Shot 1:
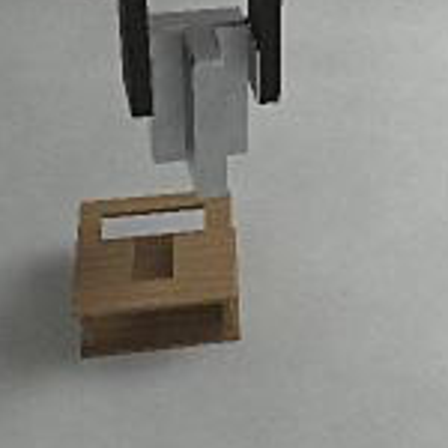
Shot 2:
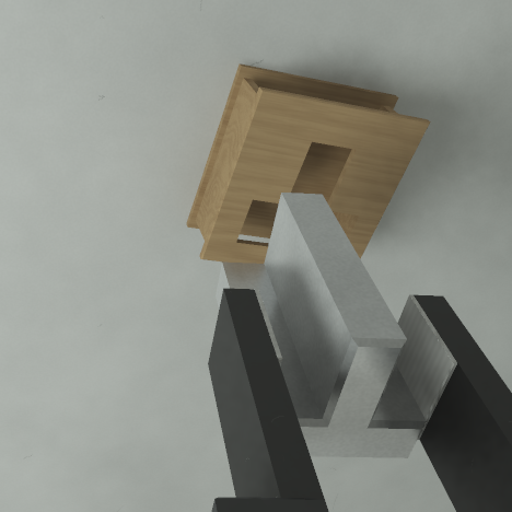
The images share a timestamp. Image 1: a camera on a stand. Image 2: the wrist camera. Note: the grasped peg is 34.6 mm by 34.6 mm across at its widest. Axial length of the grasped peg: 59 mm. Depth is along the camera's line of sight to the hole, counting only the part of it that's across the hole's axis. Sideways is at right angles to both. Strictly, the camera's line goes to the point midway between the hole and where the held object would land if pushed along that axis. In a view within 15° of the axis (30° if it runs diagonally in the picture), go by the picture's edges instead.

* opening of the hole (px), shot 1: x=152, y=243
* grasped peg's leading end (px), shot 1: x=203, y=169
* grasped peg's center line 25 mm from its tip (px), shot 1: x=202, y=114
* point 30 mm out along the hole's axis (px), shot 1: x=142, y=184
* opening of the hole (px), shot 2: x=310, y=200
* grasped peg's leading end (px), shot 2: x=286, y=245
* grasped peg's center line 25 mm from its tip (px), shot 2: x=311, y=302
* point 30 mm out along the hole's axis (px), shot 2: x=347, y=249
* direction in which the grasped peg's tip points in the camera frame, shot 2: [-0.04, -0.57, 0.82]
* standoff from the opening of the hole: 3.6 cm
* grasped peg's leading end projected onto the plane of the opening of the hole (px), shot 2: x=248, y=184
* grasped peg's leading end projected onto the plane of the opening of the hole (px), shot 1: x=213, y=241

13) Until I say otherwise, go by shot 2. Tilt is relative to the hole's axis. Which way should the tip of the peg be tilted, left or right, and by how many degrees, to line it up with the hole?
Left, 5 degrees

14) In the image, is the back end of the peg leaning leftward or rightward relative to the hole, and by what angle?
Leftward, 5°

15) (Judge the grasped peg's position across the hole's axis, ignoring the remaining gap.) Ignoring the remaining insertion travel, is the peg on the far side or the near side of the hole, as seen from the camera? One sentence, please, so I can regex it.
It is on the near side.

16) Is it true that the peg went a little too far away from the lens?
No

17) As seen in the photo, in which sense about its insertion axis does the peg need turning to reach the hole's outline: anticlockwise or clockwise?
clockwise

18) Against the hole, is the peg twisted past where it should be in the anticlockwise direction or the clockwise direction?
anticlockwise
